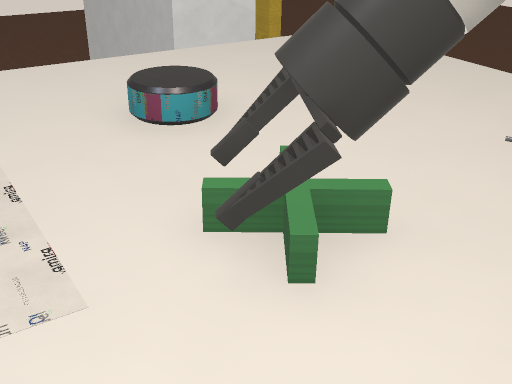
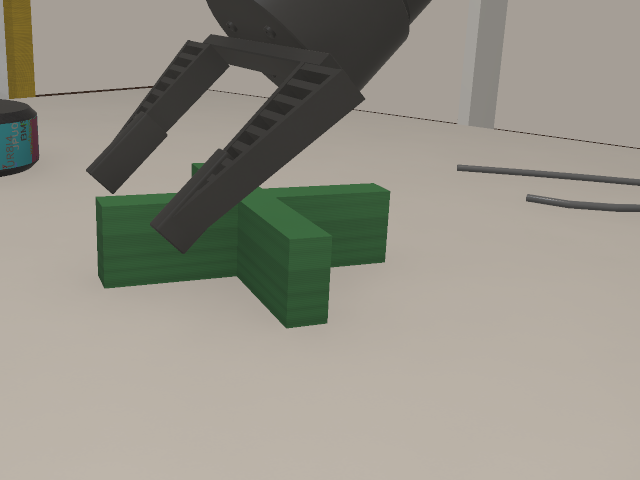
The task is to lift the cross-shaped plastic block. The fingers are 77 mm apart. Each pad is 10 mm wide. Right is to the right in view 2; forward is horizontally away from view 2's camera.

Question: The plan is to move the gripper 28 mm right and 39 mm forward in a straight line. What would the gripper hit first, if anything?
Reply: The cross-shaped plastic block
